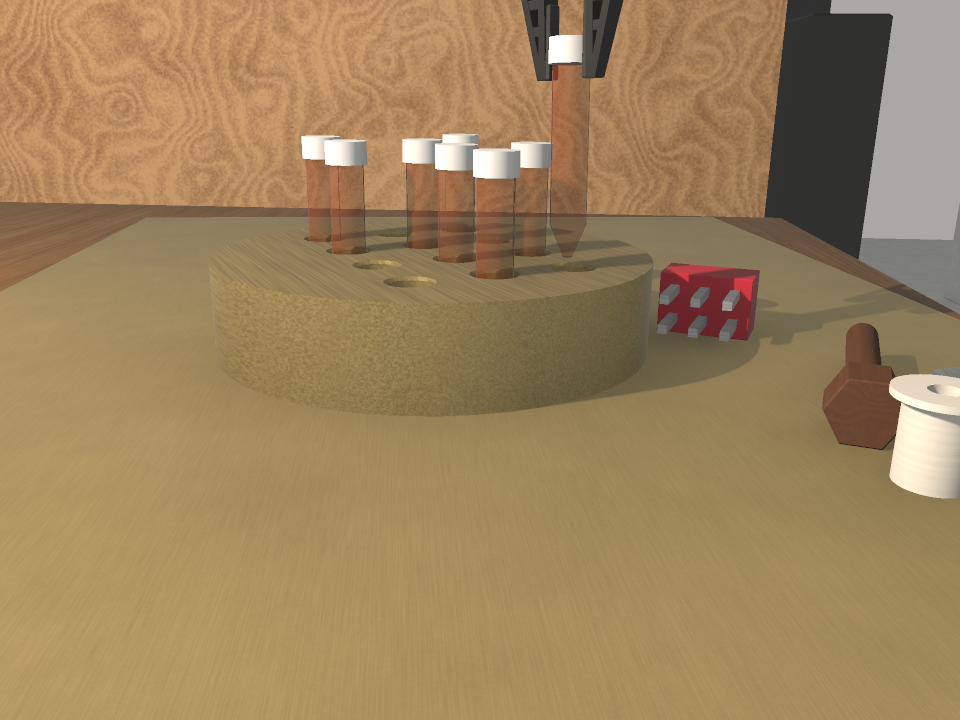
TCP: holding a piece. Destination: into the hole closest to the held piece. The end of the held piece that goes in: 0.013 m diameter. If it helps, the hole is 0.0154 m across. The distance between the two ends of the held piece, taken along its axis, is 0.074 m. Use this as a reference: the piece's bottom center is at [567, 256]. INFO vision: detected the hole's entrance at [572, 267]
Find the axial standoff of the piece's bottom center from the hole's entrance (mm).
3.2 mm

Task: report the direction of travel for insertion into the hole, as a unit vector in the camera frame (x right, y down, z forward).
[-0.01, 0.95, 0.30]

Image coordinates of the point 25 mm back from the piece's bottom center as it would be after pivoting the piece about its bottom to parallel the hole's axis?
[570, 186]

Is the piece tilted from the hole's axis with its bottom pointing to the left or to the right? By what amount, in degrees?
Right, 1°

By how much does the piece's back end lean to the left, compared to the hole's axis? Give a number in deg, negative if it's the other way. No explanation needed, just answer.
1

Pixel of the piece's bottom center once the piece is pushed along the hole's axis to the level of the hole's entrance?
[566, 265]

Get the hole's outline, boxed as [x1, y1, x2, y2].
[550, 262, 593, 271]

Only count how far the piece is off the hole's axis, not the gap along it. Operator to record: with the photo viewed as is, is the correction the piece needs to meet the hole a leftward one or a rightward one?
Rightward

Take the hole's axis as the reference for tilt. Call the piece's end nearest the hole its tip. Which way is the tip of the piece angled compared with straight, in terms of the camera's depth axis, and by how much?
Toward the camera, 2°

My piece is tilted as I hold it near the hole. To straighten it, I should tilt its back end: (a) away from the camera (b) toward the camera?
b

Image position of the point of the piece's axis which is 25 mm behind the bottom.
[568, 186]
